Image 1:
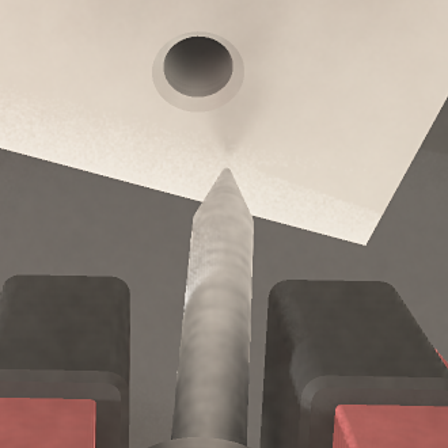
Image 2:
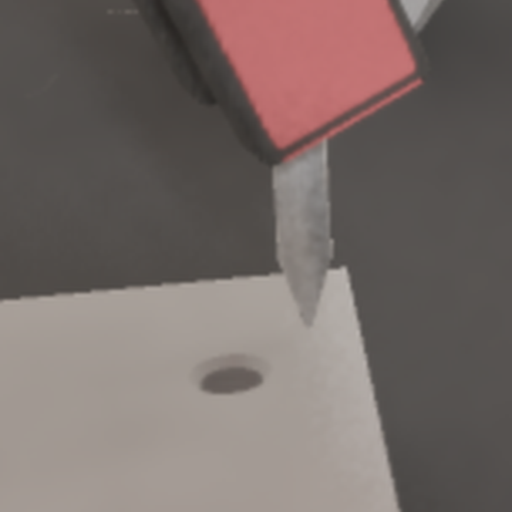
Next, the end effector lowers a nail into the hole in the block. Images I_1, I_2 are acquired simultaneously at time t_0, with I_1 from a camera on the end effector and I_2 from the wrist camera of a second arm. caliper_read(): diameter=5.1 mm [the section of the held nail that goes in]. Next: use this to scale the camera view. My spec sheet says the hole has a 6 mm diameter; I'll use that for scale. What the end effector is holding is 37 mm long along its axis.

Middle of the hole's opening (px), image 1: [198, 72]
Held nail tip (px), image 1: [226, 171]
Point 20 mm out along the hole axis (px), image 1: [197, 213]
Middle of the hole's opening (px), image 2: [230, 373]
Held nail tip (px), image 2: [308, 325]
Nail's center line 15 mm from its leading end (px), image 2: [301, 189]
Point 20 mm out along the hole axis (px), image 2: [210, 182]
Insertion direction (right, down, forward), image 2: [-0.01, 0.89, 0.45]
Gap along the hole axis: 1.6 mm
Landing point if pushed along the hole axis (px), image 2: [309, 339]
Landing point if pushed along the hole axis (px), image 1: [226, 161]
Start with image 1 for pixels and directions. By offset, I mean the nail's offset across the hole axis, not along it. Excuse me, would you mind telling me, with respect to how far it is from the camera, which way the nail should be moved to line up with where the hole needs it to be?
Nearer the camera
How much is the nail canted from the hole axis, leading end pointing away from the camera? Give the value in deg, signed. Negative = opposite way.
0
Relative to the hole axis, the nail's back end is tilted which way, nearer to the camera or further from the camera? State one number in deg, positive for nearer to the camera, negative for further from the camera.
0
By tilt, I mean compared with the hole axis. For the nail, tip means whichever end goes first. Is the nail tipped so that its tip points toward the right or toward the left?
Its tip points toward the right.
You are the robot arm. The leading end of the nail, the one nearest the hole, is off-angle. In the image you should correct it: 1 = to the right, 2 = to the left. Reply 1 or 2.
2
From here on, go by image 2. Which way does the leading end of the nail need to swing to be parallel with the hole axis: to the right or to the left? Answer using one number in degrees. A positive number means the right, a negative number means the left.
+1
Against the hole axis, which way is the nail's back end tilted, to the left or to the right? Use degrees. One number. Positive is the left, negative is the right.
-1
